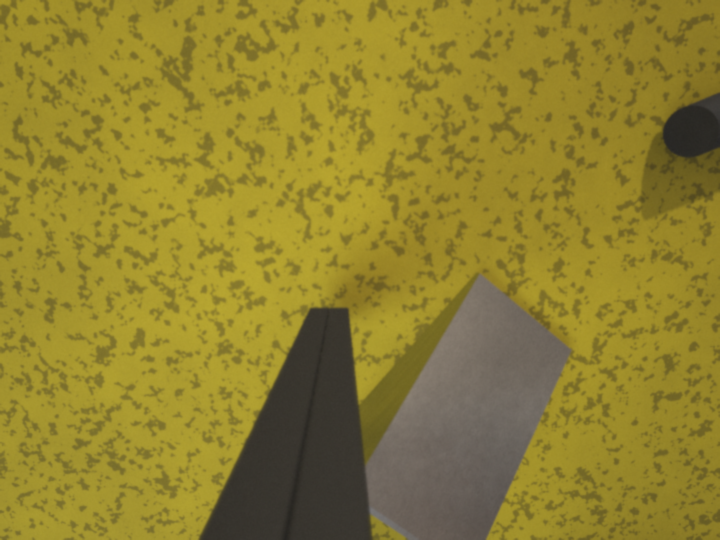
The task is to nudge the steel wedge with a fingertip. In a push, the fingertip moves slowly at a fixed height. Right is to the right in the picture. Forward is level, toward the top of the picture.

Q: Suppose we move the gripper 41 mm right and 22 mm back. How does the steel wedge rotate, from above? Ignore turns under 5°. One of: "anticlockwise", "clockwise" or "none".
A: clockwise
